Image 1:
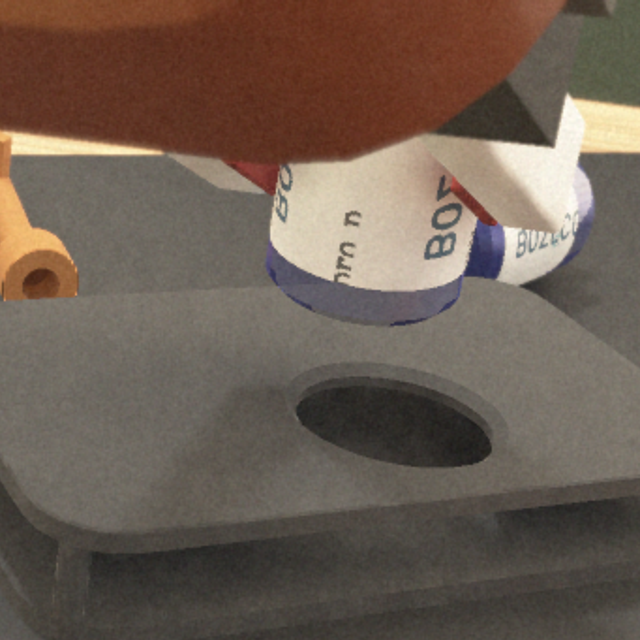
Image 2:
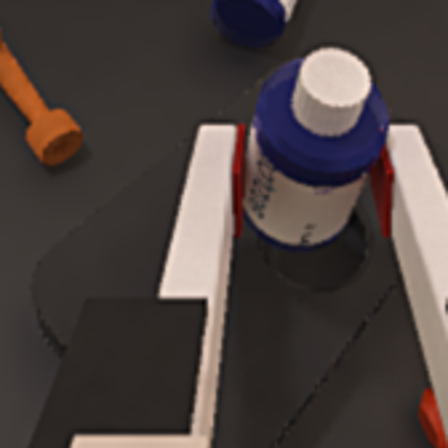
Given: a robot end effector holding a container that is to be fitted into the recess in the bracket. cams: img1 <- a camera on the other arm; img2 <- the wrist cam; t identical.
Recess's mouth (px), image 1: (396, 412)
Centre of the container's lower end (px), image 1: (360, 285)
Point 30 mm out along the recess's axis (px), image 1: (434, 246)
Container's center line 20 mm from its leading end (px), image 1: (382, 171)
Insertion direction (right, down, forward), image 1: [-0.12, 0.85, 0.52]
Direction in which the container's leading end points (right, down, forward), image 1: [-0.09, 0.82, 0.57]
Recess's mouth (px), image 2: (315, 230)
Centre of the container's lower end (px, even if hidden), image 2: (293, 200)
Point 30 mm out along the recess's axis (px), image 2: (333, 179)
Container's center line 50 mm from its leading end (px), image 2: (326, 102)
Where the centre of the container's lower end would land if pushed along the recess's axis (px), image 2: (283, 235)
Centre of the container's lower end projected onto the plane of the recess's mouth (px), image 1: (337, 398)
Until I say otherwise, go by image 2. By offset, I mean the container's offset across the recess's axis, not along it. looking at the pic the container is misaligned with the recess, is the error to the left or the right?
to the left
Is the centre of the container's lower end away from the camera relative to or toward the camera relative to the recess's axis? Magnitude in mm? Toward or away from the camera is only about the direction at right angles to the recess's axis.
Toward, 5 mm
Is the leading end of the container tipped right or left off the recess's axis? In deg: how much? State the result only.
Left, 1 degree
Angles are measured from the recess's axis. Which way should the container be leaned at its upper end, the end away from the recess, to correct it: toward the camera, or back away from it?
Back away from it
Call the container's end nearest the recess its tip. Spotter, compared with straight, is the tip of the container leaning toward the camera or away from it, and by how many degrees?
Away from the camera, 3°
